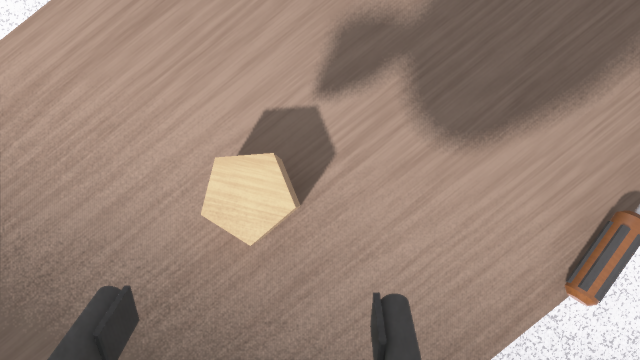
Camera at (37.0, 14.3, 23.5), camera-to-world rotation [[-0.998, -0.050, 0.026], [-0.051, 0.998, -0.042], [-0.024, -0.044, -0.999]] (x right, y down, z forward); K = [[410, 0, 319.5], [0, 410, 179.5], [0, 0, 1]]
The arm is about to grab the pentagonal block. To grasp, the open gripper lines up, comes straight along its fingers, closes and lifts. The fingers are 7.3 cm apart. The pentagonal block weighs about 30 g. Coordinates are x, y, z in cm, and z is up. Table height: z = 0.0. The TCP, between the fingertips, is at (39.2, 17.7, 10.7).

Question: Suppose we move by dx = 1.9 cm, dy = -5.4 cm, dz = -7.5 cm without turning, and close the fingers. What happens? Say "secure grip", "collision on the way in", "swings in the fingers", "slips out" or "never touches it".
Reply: secure grip
